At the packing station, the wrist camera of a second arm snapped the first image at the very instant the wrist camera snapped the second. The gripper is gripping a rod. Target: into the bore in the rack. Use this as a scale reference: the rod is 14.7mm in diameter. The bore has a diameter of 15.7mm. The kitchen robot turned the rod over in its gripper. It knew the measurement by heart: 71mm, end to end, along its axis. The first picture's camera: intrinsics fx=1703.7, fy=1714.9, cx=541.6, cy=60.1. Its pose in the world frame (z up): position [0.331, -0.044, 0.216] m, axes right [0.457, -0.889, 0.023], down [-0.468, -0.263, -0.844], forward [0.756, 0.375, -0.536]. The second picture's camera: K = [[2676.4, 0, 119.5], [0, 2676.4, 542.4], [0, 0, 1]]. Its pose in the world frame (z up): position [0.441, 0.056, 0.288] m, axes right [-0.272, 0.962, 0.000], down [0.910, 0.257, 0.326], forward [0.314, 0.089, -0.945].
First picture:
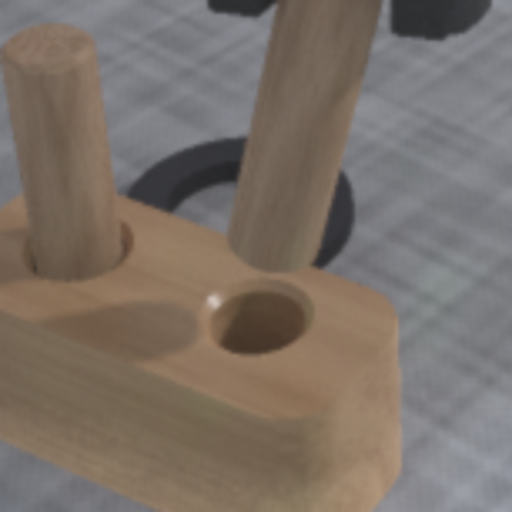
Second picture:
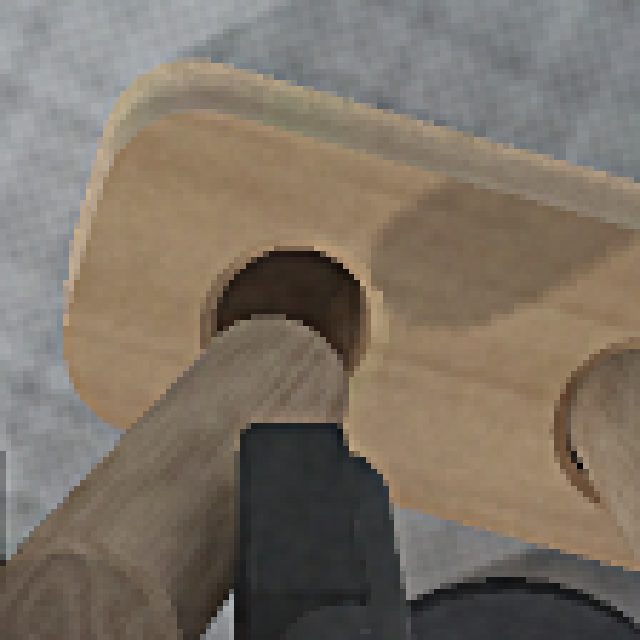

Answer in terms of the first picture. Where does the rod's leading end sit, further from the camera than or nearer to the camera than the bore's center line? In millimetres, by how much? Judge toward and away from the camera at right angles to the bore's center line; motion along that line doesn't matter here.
further, 1.3 mm
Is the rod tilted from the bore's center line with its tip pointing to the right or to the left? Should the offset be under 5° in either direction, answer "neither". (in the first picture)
left
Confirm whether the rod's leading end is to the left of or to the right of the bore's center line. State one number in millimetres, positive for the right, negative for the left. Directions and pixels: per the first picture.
3.4
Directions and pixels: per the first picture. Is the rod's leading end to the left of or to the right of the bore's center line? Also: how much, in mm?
right, 3.4 mm
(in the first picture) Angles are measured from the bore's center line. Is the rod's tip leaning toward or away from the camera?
It's leaning away from the camera.
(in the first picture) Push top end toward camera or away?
away
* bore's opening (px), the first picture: [256, 315]
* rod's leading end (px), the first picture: [272, 244]
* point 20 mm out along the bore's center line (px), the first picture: [247, 217]
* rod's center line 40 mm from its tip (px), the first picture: [319, 47]
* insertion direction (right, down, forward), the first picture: [-0.02, 0.84, 0.54]
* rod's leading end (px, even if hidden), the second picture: [273, 390]
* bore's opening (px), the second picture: [293, 329]
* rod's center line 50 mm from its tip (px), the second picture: [146, 549]
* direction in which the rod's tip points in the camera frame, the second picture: [0.25, -0.30, 0.92]
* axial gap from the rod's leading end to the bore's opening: 13.0 mm
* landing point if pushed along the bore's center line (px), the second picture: [266, 354]
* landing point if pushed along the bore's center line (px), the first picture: [277, 308]
